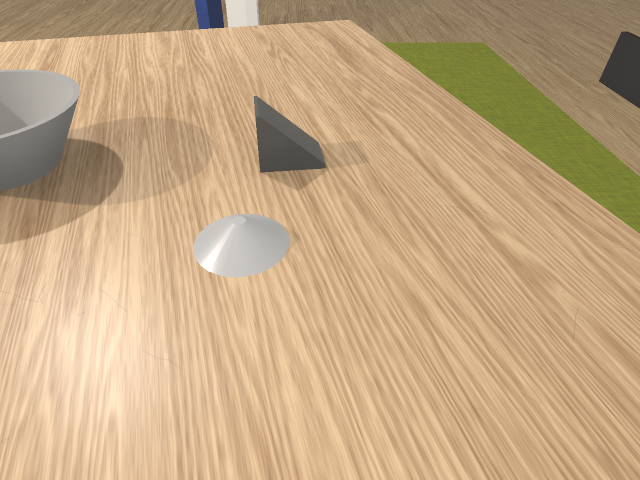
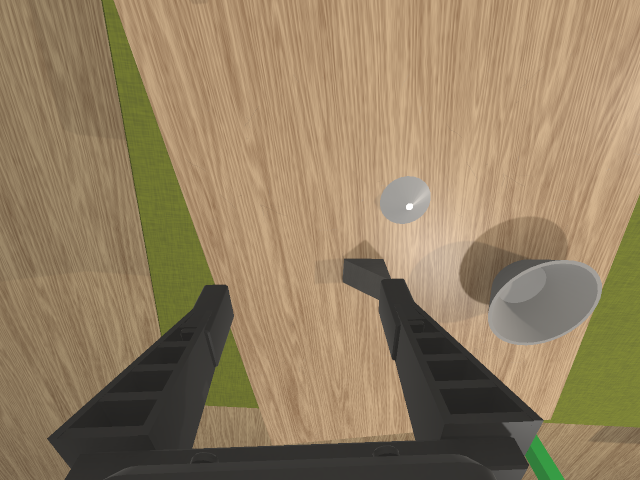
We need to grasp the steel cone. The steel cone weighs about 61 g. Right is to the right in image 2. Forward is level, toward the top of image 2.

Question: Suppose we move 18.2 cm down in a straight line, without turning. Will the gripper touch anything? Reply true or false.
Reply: true
